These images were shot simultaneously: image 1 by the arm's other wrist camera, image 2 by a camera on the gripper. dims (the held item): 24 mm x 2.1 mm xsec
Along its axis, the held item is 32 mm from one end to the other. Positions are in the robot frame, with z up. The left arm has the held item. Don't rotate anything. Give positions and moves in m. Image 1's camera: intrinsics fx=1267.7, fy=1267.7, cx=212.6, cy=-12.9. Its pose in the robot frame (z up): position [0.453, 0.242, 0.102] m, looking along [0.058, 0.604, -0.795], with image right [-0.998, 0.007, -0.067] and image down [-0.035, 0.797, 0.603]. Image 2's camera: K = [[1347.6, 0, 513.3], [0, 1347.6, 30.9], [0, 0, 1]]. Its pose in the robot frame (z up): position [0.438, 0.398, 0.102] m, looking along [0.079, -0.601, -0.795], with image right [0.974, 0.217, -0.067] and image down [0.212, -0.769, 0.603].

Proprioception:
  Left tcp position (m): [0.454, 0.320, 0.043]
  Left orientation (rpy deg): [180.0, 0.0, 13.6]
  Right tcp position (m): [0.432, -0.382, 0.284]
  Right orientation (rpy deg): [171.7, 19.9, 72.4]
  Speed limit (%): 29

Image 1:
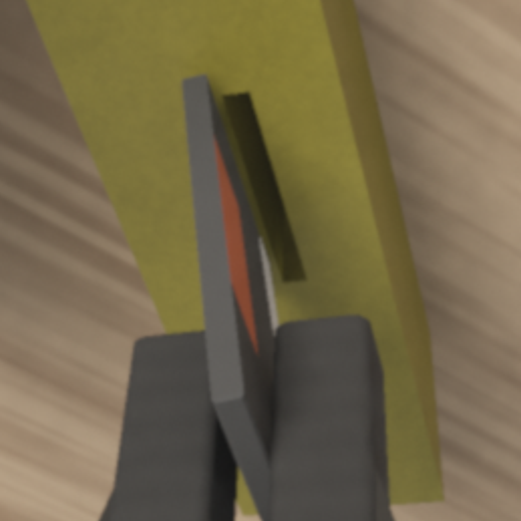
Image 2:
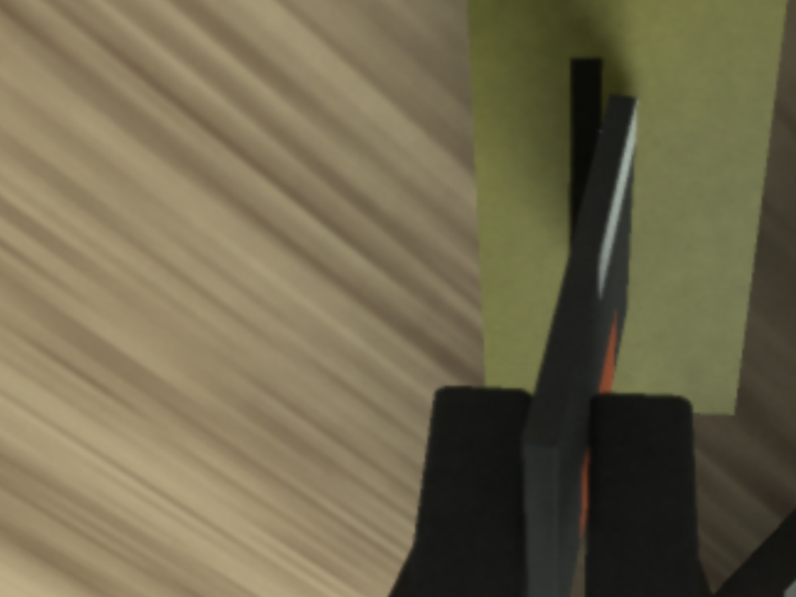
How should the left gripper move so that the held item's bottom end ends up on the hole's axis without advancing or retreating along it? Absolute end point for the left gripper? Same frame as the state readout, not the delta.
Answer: [0.450, 0.322, 0.043]
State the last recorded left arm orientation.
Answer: [180.0, 0.0, 13.6]
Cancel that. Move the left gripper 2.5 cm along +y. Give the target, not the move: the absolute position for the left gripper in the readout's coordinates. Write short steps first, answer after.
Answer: Now at [0.454, 0.320, 0.043]
Move by [0.000, 0.025, 0.000]
x: 0.454 + 0.000 = 0.454
y: 0.320 + 0.025 = 0.345
z: 0.043 + 0.000 = 0.043
So: [0.454, 0.345, 0.043]
